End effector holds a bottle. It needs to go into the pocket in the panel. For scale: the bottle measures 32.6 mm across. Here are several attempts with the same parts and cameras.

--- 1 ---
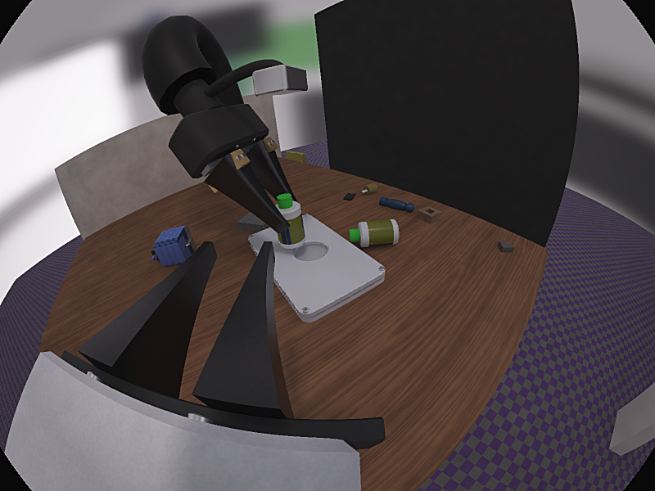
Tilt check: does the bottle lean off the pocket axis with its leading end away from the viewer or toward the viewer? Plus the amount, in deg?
0.0 degrees
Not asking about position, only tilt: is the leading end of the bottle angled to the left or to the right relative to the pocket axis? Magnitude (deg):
0.0 degrees
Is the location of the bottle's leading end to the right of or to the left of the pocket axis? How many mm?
Left, 19.6 mm
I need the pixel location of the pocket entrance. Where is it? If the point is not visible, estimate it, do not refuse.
[310, 249]

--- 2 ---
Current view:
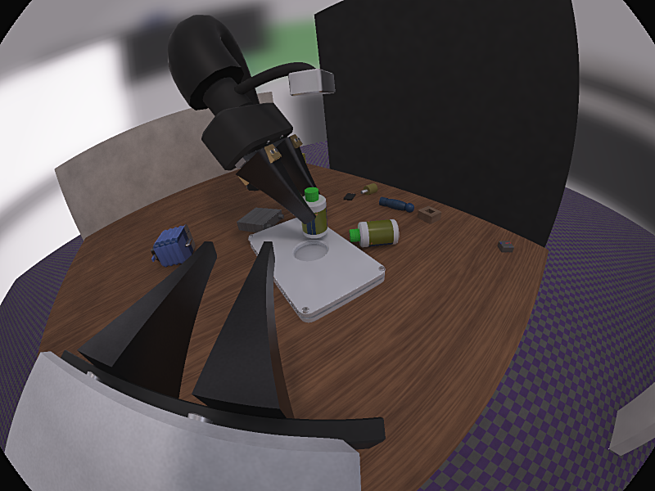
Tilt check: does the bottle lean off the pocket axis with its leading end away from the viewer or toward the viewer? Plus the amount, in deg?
Away, 4.7 degrees
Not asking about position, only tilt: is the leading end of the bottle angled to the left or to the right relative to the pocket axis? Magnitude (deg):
Left, 1.8 degrees
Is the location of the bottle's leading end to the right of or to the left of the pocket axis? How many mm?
Right, 9.3 mm
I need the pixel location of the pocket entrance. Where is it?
[310, 249]

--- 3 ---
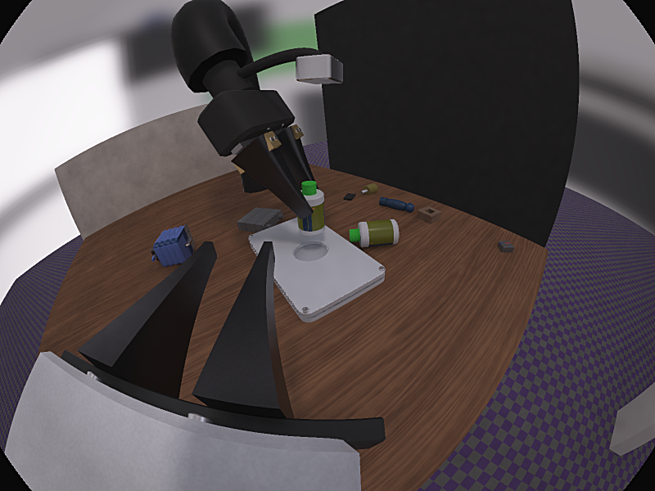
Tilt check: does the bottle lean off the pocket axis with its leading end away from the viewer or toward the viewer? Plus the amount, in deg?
Away, 0.6 degrees
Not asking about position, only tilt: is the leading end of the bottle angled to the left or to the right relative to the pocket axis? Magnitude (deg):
Left, 3.9 degrees
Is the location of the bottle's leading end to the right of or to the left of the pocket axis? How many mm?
Right, 5.2 mm
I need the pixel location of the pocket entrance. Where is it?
[310, 249]

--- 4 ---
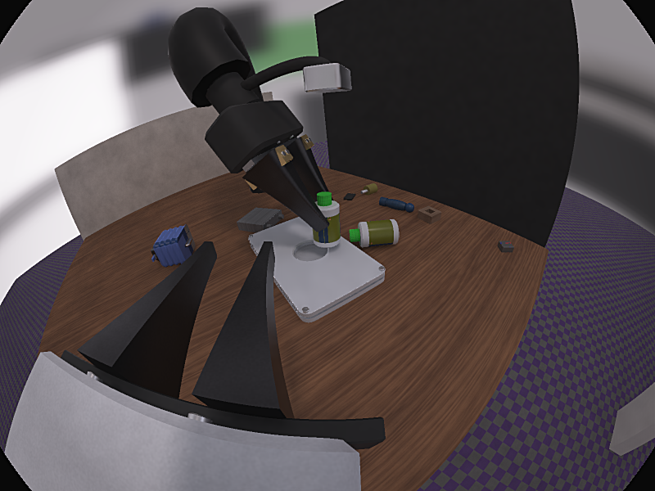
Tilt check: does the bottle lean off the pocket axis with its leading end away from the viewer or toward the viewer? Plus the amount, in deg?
Toward, 4.9 degrees
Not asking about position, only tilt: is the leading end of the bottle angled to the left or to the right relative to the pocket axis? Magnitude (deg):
Left, 2.5 degrees
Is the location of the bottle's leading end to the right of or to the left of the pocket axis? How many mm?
Right, 21.3 mm
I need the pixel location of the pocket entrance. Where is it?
[310, 249]

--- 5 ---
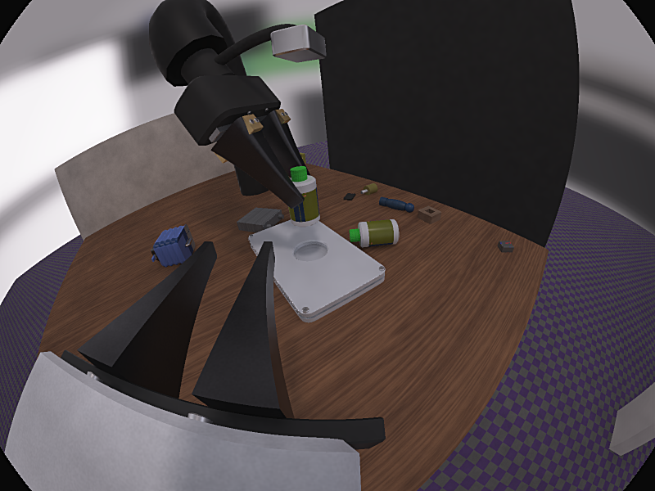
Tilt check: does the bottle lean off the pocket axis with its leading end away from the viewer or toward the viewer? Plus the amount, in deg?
Toward, 0.4 degrees
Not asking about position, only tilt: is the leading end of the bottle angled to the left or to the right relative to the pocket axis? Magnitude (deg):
Left, 0.2 degrees
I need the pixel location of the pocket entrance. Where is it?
[310, 249]

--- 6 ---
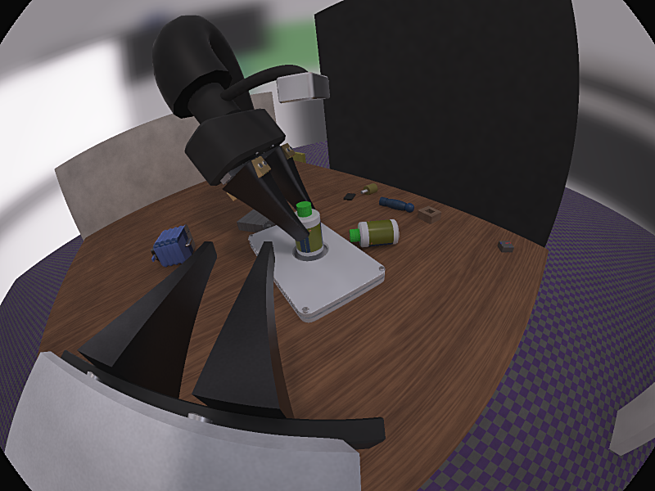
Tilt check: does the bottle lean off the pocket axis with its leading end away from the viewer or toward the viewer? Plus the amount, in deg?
0.0 degrees
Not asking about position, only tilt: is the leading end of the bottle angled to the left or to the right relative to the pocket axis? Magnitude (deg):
0.0 degrees
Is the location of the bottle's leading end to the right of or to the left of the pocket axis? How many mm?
0.0 mm
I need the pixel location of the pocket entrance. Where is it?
[310, 249]

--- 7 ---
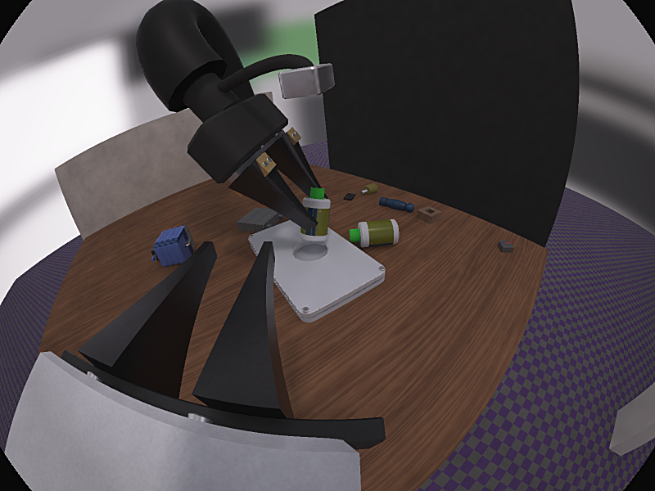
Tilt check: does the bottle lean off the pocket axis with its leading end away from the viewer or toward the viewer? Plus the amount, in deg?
Toward, 17.1 degrees
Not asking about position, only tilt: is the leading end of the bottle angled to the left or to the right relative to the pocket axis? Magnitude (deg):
Left, 12.9 degrees
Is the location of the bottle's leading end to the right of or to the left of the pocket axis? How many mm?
Right, 5.5 mm
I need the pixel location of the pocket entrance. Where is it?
[310, 249]
